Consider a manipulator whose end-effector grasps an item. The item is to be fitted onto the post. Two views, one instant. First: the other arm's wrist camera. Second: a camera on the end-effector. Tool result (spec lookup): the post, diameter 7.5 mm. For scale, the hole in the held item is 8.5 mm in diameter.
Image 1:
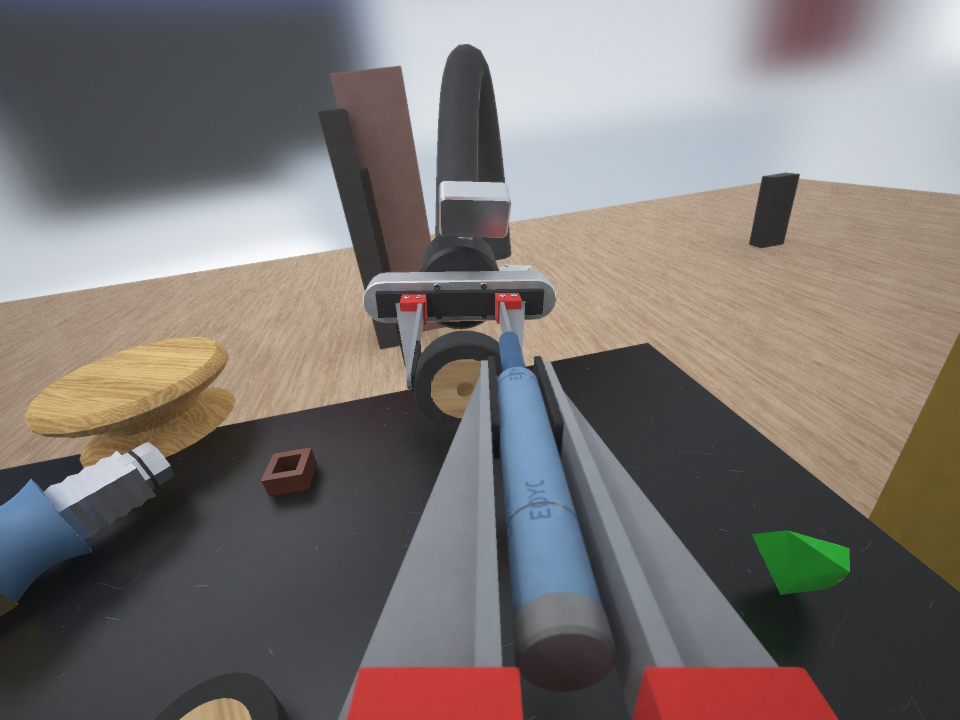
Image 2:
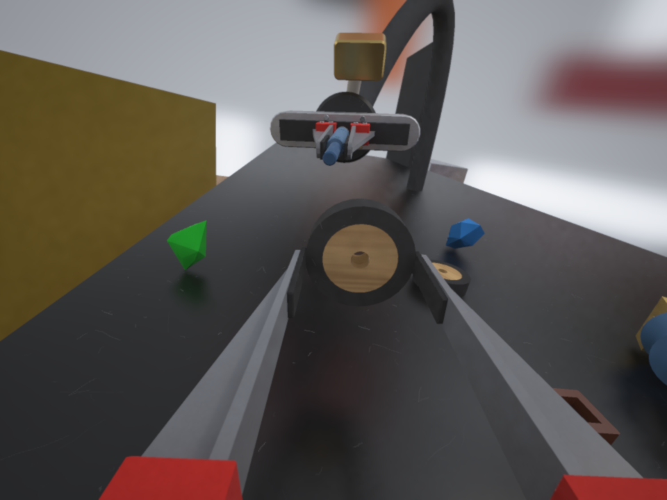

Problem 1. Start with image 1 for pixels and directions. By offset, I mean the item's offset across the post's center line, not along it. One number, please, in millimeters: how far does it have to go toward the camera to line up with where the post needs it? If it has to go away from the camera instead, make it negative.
+36 mm
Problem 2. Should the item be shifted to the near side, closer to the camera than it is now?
Yes
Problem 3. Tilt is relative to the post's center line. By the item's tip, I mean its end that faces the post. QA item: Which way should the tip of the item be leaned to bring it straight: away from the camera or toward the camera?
The tip should be leaned 5° toward the camera.
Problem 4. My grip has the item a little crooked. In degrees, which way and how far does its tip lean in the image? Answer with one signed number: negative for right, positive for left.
-3°
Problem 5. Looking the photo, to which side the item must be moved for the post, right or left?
Right
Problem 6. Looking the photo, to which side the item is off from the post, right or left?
Left
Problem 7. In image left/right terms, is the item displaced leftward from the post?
Yes
